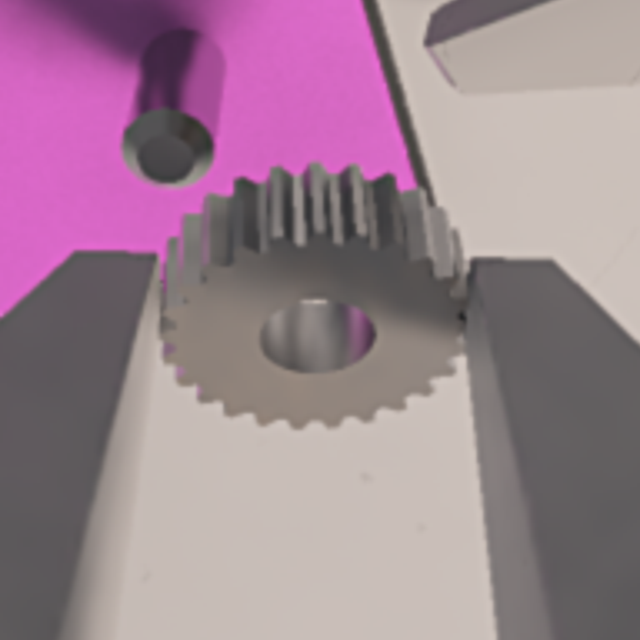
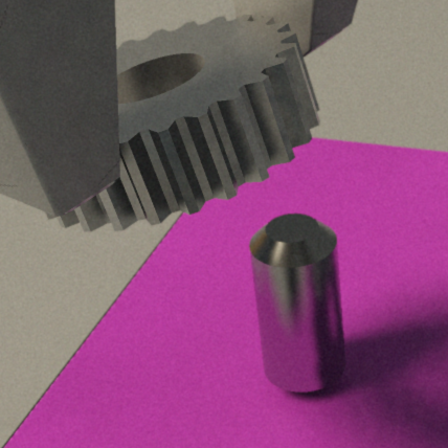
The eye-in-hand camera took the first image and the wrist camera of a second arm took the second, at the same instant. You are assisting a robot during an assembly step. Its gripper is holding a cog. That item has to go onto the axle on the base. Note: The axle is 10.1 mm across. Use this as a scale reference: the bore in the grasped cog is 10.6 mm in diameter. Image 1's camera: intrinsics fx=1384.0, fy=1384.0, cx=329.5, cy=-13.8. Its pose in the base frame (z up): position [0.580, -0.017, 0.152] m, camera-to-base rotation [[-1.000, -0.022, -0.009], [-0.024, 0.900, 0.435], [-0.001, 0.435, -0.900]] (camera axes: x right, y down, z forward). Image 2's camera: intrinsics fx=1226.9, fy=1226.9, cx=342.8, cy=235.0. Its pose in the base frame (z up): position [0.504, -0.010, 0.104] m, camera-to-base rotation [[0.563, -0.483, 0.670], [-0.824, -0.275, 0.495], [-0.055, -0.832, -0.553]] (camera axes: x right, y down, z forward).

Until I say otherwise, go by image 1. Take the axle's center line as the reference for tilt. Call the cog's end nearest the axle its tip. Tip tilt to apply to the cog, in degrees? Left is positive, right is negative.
-5°

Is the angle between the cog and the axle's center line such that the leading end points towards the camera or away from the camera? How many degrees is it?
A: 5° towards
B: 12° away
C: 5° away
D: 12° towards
D

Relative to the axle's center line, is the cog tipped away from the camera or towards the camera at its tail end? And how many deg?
12° away
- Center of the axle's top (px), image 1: x=166, y=159
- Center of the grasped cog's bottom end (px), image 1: x=313, y=267
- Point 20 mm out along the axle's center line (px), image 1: x=142, y=277
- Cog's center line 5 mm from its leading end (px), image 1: x=315, y=309
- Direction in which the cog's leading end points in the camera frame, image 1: [-0.05, -0.62, 0.78]
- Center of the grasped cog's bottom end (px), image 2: x=180, y=153
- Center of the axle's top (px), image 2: x=291, y=227
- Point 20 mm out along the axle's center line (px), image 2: x=276, y=68
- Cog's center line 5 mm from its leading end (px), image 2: x=162, y=107
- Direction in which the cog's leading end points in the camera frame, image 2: [0.27, 0.84, 0.47]
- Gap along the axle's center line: 17.7 mm
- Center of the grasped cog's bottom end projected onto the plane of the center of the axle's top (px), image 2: x=201, y=299
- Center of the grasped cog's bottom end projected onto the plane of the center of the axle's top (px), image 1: x=315, y=164

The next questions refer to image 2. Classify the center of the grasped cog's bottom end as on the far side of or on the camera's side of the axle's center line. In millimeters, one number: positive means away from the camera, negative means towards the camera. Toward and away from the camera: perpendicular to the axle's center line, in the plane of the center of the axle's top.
-11.7

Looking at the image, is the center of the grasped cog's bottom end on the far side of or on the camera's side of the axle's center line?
Camera's side

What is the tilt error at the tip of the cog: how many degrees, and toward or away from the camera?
6° toward the camera

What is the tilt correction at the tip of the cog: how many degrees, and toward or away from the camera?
6° away from the camera
